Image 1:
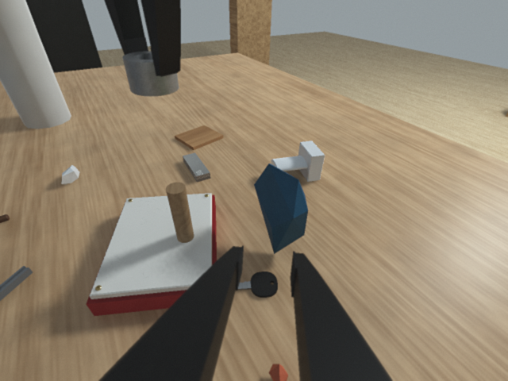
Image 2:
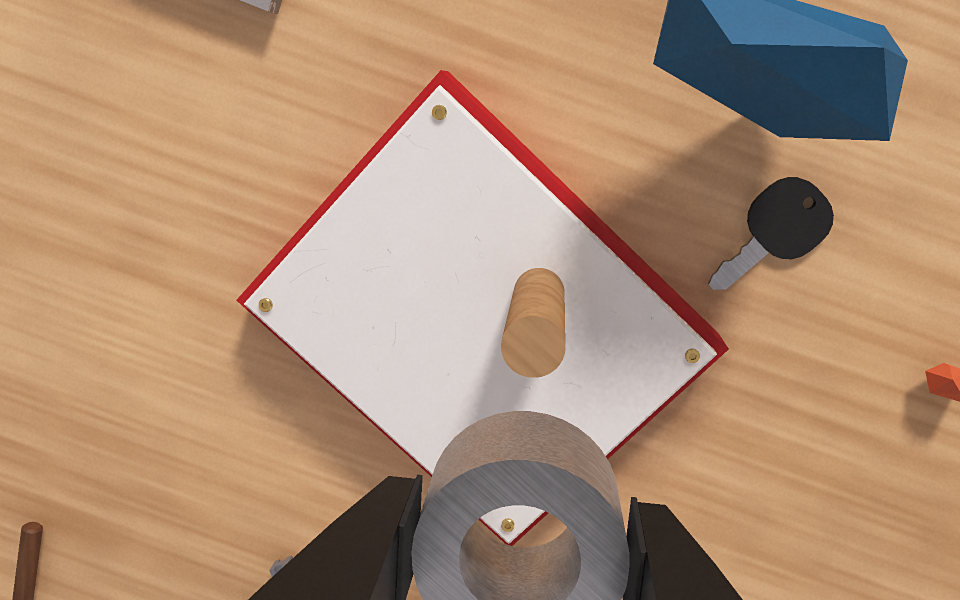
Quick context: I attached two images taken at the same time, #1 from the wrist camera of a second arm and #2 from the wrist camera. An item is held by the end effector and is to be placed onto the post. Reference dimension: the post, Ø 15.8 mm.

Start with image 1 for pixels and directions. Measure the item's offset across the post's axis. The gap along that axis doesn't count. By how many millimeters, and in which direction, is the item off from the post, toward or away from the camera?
1.2 mm toward the camera
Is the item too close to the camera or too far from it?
Too close
